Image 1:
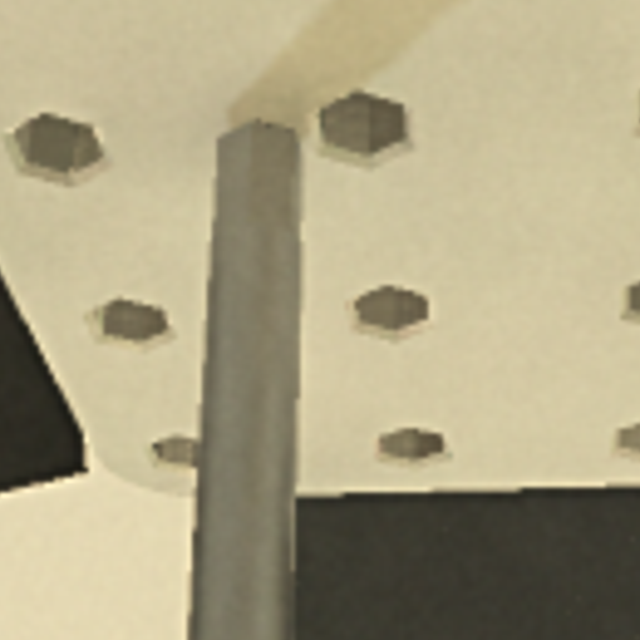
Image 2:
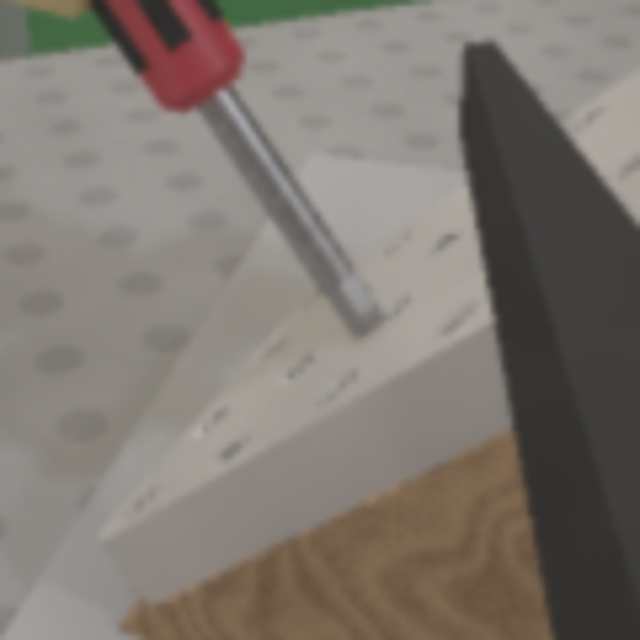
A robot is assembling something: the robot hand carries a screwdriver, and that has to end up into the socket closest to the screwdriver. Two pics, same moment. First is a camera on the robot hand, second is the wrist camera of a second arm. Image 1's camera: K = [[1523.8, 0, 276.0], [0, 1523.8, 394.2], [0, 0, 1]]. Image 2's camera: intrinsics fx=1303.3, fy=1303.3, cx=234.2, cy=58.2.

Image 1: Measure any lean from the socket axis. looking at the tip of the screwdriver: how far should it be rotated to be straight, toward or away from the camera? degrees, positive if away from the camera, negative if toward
+6°
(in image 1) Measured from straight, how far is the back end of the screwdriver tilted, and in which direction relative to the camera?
6°, away from the camera
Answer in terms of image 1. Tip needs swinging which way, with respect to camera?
Away from the camera.
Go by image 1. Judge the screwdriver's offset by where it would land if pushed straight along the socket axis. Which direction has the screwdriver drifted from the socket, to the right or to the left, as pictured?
It has drifted to the left.
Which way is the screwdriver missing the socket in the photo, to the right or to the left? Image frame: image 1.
It's missing it to the left.
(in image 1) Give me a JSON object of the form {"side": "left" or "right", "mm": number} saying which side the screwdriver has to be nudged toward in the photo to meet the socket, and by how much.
{"side": "right", "mm": 8.3}
